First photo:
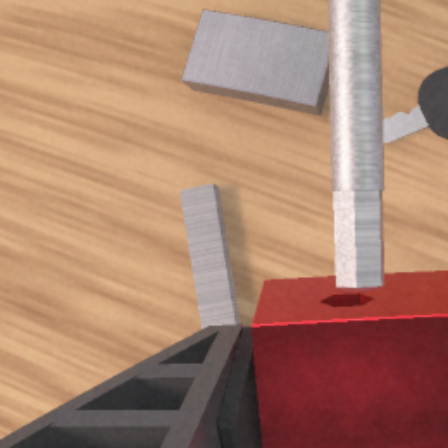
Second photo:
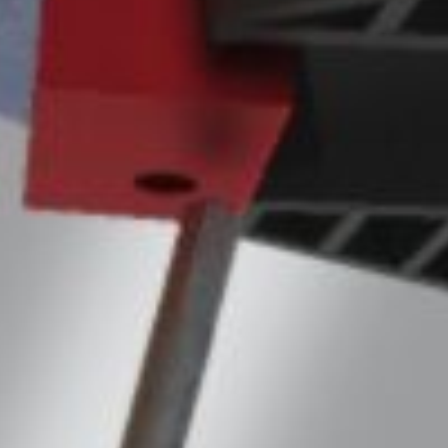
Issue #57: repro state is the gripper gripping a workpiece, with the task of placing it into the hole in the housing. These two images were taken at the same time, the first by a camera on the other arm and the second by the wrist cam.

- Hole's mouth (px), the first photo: (347, 300)
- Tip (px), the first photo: (360, 288)
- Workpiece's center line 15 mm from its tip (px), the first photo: (357, 142)
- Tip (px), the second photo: (215, 210)
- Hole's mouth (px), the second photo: (165, 183)
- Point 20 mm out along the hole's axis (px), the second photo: (144, 420)
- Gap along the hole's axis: 2.3 mm
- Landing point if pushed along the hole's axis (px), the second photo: (217, 183)
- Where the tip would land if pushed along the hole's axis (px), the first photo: (361, 310)
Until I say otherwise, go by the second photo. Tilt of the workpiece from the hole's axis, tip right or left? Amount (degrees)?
10° right
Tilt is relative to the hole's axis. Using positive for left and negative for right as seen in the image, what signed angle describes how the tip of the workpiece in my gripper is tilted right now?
-10°
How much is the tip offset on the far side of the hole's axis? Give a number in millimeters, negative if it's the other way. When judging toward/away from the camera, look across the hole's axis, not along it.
-1.0
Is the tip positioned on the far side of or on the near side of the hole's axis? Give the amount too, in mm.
1.0 mm to the near side
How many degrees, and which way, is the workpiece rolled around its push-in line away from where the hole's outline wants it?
19° counterclockwise.
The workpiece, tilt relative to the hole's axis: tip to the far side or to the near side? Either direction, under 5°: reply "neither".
neither
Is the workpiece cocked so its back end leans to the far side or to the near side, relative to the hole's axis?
Near side
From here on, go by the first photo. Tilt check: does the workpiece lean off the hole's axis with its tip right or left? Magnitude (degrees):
1° left
